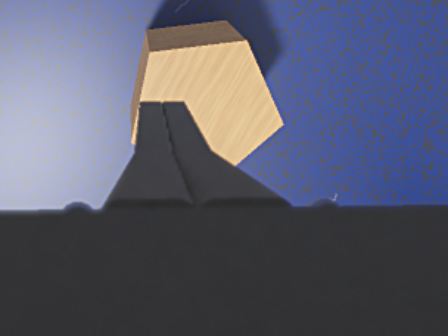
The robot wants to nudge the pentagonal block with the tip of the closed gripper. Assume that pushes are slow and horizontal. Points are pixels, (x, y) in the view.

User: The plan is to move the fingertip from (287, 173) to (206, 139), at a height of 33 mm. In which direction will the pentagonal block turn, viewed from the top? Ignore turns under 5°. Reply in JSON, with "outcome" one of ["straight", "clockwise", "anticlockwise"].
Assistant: {"outcome": "clockwise"}

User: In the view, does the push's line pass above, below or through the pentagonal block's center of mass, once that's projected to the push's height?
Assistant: Below it

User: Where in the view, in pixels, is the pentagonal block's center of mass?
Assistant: (197, 92)

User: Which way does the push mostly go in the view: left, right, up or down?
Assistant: left
